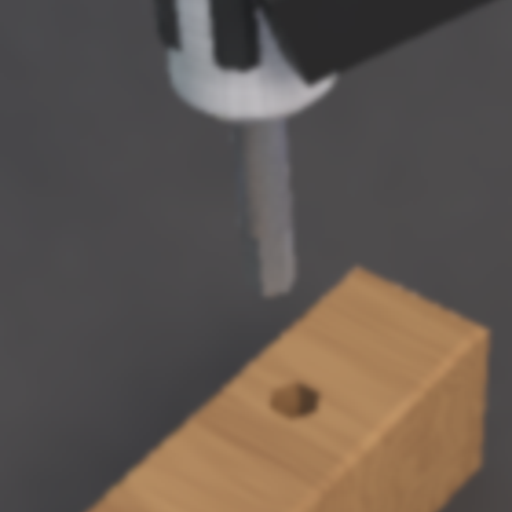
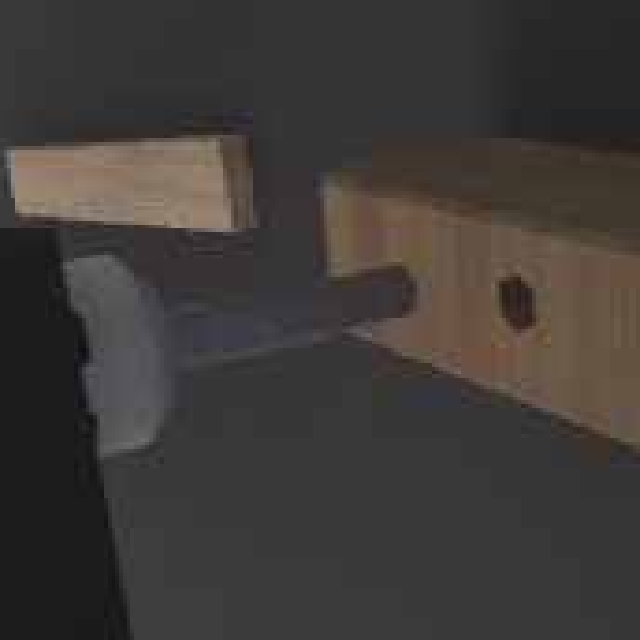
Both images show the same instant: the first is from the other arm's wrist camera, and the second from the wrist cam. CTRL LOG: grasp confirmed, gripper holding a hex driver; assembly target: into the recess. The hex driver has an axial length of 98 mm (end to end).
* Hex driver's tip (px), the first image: (270, 283)
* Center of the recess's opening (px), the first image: (295, 400)
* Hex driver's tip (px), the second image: (403, 290)
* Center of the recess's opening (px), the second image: (516, 302)
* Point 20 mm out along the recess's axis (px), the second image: (362, 343)
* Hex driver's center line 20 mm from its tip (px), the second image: (238, 326)
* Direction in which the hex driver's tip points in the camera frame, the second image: [0.94, -0.19, 0.27]
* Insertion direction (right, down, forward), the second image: [0.94, -0.23, 0.26]
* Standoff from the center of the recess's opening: 16.1 mm
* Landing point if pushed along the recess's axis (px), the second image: (529, 258)
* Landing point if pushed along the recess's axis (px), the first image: (274, 371)
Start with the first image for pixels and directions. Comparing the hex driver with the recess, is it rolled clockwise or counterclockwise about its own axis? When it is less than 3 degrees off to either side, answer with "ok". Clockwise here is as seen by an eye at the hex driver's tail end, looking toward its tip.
Clockwise
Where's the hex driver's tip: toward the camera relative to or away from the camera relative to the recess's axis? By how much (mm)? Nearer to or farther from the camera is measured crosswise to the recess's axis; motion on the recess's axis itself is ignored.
5.6 mm away
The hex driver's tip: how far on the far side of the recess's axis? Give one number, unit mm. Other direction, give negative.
5.6
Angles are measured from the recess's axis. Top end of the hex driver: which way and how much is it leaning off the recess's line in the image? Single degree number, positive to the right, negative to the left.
-2°
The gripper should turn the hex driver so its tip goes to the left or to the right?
So the tip goes to the left.
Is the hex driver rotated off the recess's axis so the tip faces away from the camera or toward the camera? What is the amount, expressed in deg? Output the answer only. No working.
2 degrees toward
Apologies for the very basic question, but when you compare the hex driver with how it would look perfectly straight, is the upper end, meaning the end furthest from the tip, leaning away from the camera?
Yes
